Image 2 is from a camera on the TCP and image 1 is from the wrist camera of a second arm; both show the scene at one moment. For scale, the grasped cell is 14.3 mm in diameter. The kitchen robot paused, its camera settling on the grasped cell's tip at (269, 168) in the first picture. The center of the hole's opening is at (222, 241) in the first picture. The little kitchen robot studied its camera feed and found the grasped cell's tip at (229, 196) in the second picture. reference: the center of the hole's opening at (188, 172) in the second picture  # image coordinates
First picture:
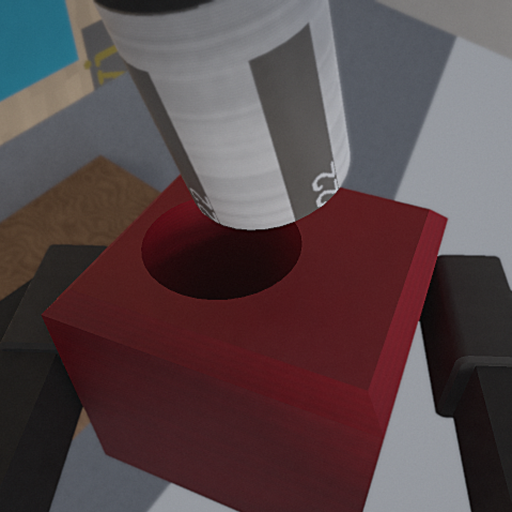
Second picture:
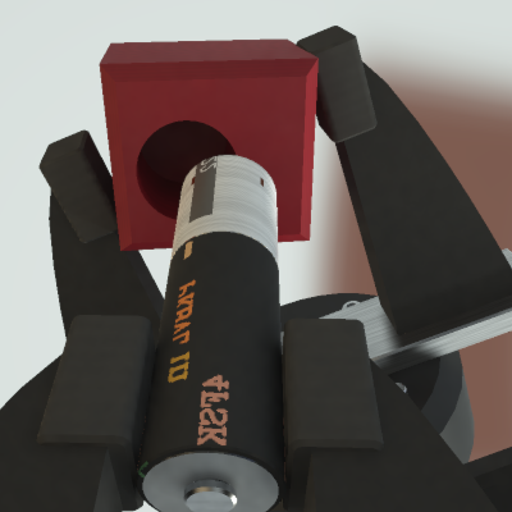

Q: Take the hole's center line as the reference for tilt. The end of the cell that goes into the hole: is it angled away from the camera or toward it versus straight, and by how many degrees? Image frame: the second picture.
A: Toward the camera, 13°
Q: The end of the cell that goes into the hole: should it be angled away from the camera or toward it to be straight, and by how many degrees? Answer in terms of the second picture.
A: Away from the camera, 13°
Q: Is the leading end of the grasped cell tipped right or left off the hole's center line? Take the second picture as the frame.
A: Right
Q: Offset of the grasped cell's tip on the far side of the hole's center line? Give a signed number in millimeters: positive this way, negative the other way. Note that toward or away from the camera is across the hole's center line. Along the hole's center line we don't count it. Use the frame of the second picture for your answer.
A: 2
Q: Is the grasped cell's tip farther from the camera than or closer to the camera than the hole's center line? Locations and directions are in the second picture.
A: Farther
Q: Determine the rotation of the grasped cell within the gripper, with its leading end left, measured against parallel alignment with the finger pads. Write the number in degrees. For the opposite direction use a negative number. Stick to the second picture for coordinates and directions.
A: 0
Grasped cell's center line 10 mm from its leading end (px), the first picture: (237, 69)
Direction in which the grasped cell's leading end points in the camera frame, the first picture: [0.20, 0.57, 0.80]
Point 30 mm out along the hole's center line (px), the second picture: (198, 243)
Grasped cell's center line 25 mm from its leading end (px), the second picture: (222, 309)
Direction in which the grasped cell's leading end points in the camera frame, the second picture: [0.02, -0.70, 0.71]
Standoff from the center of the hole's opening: 11 mm
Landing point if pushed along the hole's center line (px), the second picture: (222, 174)
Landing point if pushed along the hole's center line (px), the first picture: (269, 259)
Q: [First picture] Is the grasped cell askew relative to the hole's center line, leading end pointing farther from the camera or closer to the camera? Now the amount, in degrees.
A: 10° farther
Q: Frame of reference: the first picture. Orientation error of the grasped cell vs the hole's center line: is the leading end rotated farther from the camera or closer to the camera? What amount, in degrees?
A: 10° farther
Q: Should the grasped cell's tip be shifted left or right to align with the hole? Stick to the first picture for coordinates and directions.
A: Left
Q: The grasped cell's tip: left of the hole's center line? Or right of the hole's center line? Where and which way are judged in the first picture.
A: Right
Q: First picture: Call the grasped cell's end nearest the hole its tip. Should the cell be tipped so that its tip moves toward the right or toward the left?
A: Its tip should move toward the left.
